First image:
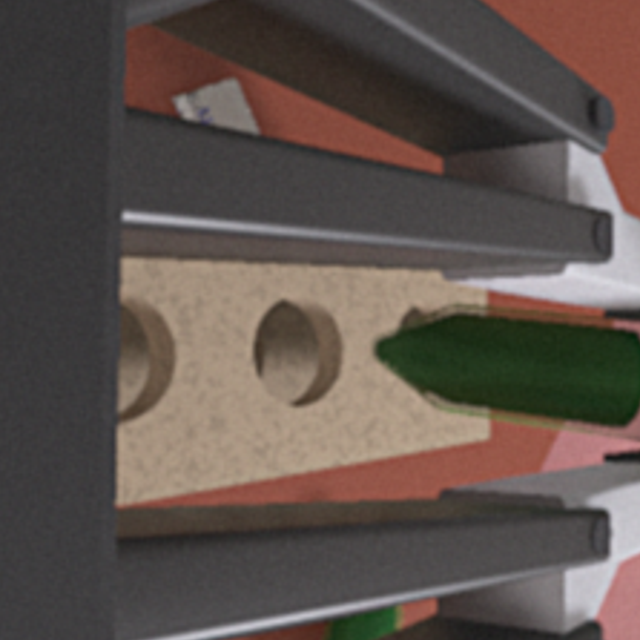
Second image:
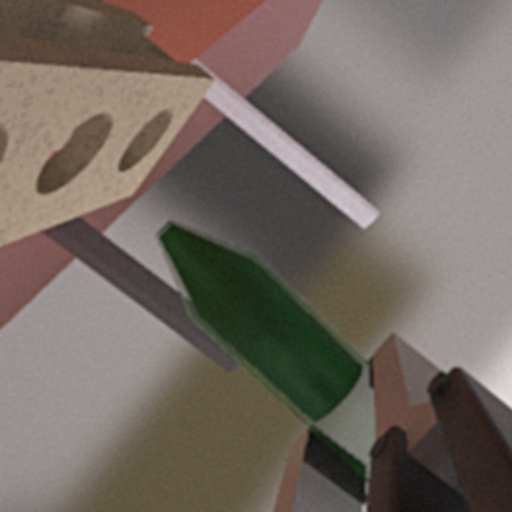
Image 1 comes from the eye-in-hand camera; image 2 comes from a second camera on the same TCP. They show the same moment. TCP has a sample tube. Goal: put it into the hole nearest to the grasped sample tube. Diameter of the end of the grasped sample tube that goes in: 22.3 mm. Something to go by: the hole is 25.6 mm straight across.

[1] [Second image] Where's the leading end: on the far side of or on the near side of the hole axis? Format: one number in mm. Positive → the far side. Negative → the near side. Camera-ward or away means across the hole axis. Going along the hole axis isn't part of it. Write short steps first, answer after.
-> The second image: leading end at x=163, y=227, hole at x=76, y=153
The first image: leading end at x=379, y=348, hole at x=300, y=351
Let g be the gap along the axis, d the offset away from the second image's camera, and s the offset downward in the second image
s ≈ 1.2 mm
In the second image it looks 24.9 mm out along the axis: 0.95 g + 0.3 d = 24.9
In the first image it looks 15.3 mm out along the axis: 0.67 g + 0.69 d - 0.28 s = 15.3
Solving: g = 27.5 mm, d = -4.0 mm
Answer: -4.0

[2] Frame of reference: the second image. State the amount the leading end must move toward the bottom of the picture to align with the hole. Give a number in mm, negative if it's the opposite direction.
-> -1.2

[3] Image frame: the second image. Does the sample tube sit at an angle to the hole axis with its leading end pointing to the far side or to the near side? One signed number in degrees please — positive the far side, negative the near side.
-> -2

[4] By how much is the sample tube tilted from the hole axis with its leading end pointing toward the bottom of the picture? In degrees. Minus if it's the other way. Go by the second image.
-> -6

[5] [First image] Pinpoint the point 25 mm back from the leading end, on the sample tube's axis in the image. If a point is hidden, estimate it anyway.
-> x=475, y=360

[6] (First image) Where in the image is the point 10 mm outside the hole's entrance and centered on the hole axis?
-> x=333, y=350

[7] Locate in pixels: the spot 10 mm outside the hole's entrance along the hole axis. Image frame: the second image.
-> x=110, y=180

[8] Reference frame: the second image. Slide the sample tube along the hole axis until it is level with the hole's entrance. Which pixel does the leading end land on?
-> x=68, y=154

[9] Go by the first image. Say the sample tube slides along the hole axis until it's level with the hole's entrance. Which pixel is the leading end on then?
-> x=285, y=349
